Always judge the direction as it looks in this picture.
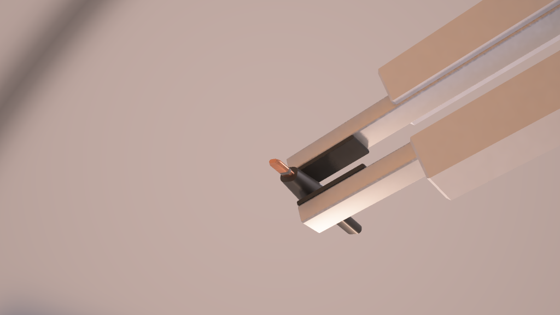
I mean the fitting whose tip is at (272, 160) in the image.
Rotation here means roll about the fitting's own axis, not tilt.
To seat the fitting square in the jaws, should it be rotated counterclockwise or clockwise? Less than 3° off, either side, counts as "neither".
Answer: Counterclockwise
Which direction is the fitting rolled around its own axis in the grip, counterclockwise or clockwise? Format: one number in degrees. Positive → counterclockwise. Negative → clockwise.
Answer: -23
